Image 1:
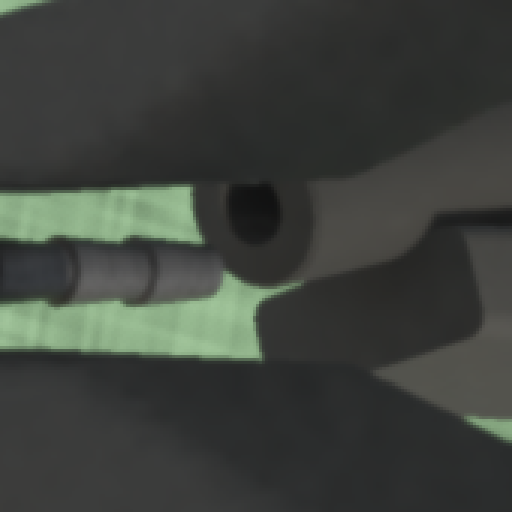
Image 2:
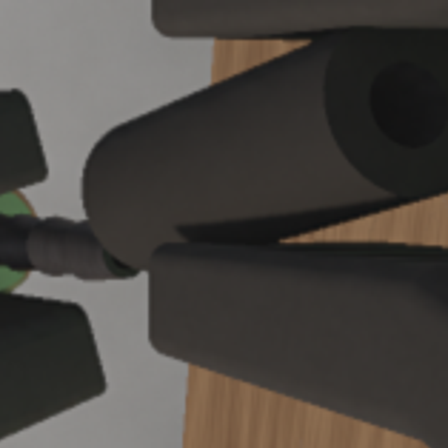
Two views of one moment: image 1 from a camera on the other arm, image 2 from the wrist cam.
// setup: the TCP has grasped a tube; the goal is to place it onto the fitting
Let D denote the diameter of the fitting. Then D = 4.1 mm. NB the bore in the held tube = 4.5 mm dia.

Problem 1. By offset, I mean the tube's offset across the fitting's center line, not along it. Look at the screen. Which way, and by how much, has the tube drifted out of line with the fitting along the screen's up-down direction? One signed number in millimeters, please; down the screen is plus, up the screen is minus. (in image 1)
-3.7 mm

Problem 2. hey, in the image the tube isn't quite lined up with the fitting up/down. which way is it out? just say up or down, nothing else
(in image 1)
up

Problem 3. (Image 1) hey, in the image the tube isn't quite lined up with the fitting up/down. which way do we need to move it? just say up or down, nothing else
down

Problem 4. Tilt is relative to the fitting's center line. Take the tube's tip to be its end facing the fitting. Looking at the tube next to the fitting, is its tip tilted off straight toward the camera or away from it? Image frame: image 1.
Its tip is tilted off toward the camera.

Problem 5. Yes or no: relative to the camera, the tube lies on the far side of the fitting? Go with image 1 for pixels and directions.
Yes

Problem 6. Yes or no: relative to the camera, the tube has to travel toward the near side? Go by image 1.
Yes

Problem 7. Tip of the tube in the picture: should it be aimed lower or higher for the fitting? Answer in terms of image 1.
higher
